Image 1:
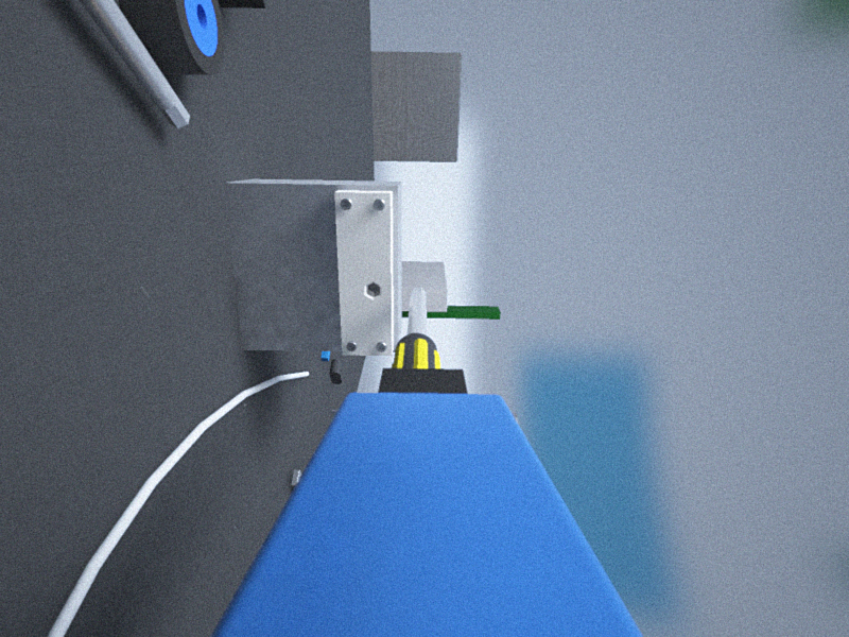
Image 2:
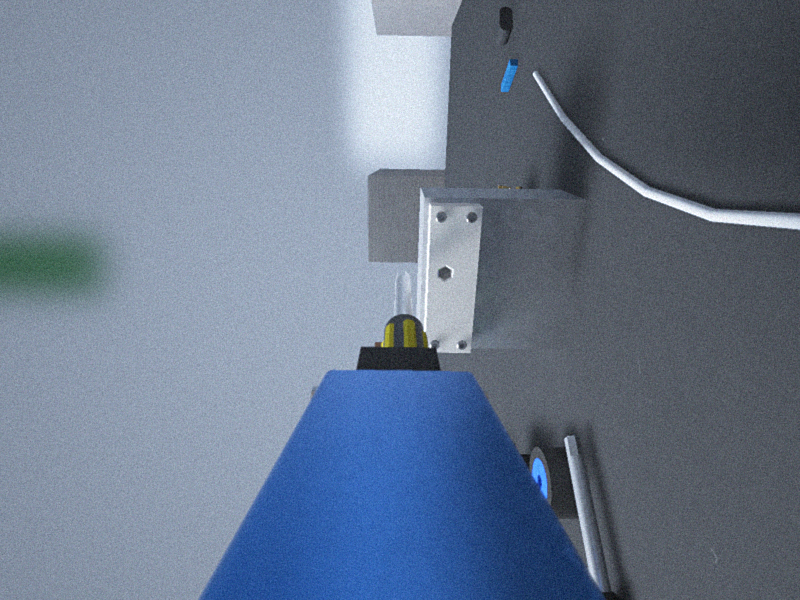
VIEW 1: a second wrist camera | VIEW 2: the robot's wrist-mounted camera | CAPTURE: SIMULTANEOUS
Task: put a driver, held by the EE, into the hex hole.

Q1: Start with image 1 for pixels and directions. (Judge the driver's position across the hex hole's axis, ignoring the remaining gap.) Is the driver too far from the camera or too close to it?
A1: Too close to the camera, by 5 mm.
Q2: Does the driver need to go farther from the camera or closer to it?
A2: Farther from the camera, by 5 mm.
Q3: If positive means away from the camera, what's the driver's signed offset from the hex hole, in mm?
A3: -5 mm
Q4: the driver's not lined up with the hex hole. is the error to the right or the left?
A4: to the right
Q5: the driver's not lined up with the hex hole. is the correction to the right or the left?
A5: to the left
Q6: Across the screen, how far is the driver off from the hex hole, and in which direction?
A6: 23 mm to the right
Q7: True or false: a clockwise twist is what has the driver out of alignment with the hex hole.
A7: True
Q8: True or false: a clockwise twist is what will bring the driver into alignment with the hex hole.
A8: False
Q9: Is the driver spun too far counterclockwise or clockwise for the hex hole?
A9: Clockwise
